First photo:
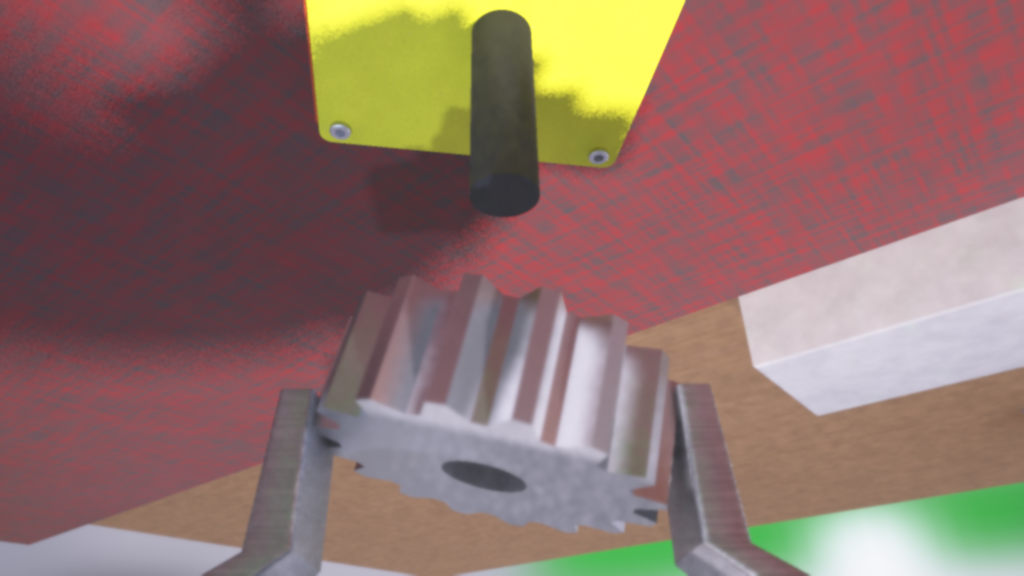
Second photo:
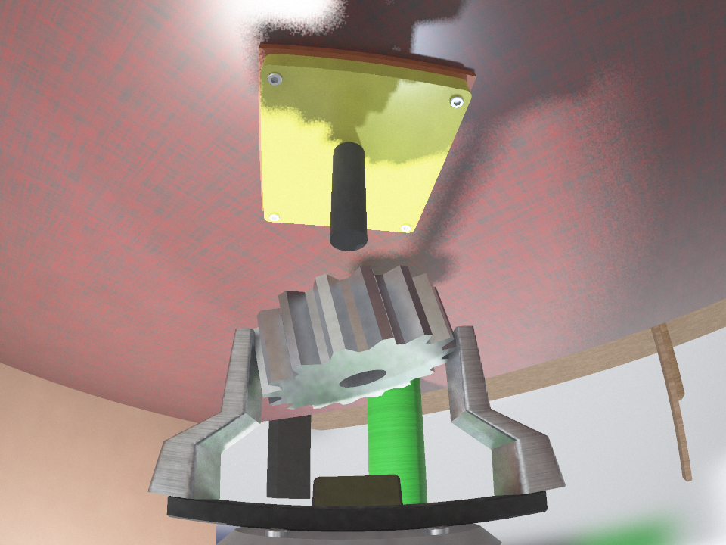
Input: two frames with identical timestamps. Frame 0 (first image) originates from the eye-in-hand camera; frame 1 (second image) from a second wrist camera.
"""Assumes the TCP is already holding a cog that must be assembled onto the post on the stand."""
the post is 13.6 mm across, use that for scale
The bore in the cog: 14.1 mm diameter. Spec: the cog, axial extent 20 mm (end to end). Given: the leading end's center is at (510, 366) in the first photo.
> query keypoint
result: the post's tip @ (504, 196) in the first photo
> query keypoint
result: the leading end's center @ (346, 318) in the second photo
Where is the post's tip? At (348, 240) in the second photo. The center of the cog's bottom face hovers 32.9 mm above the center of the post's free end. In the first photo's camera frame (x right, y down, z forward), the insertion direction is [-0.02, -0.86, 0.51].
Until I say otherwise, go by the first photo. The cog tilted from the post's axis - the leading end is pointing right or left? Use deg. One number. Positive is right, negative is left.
+14

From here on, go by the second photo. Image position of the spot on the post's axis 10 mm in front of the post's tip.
(348, 264)

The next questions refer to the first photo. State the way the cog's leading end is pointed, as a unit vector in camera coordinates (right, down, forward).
[0.22, -0.84, 0.51]

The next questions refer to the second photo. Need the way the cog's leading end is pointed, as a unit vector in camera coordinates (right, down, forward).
[-0.26, -0.83, 0.49]

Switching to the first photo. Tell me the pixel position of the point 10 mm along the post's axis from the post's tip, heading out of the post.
(505, 239)

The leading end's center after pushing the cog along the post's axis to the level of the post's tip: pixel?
(507, 214)

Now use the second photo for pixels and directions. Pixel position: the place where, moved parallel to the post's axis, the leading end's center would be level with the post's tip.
(346, 231)

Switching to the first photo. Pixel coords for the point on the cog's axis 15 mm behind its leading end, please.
(490, 448)

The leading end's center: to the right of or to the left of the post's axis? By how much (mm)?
Right, 0.5 mm

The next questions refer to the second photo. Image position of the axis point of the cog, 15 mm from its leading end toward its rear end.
(358, 363)

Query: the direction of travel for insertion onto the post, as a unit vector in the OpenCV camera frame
[-0.02, -0.86, 0.51]

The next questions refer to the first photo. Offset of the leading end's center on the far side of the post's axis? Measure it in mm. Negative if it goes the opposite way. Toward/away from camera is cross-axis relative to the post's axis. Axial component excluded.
+5.7

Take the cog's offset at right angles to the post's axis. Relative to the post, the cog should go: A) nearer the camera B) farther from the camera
A

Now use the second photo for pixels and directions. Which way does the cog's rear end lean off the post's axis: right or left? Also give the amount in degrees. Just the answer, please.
Right, 14°

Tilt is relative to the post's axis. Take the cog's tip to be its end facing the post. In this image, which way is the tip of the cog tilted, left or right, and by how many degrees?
Left, 14 degrees
